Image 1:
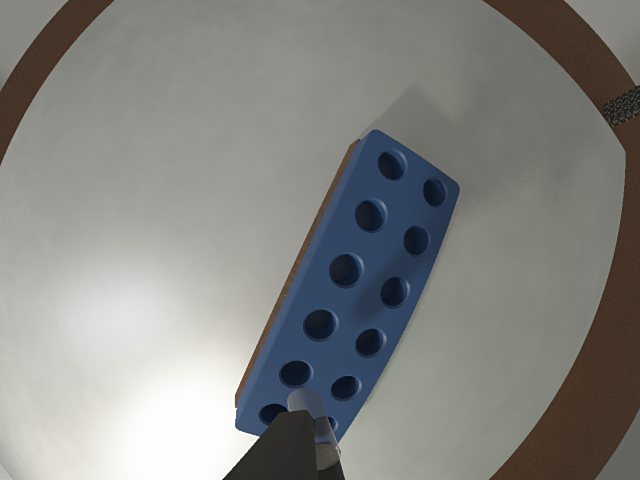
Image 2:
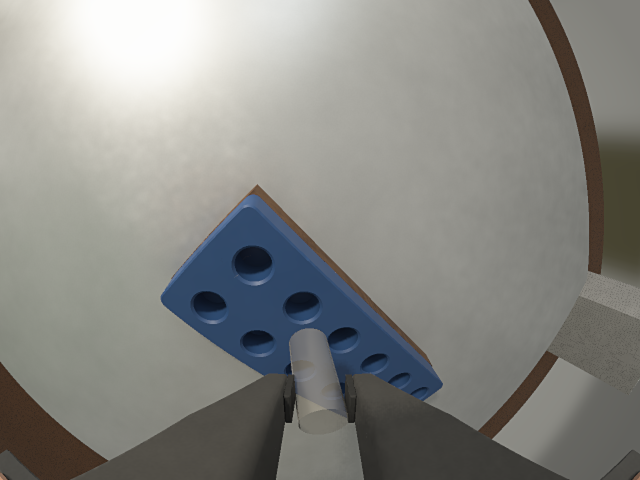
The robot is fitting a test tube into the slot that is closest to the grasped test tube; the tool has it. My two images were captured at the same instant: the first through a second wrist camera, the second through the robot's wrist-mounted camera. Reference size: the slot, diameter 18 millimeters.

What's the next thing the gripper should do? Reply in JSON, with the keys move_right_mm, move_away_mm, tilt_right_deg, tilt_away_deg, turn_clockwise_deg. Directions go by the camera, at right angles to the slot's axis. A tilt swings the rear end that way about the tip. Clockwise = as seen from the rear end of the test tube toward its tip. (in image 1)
{"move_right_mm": -0.2, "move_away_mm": -0.5, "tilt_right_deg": 0, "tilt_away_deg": 0, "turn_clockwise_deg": 0}
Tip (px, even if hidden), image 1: (303, 399)
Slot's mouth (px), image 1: (296, 374)
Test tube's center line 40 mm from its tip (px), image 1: (319, 455)
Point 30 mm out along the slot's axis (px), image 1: (304, 404)
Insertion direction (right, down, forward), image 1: [-0.20, -0.03, 0.98]
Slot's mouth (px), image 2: (302, 308)
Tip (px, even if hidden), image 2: (307, 341)
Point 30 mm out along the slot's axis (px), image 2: (310, 348)
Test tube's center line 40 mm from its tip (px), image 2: (323, 419)
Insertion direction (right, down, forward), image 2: [-0.16, -0.34, 0.93]
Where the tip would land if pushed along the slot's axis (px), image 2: (301, 308)
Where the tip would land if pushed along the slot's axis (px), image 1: (297, 375)
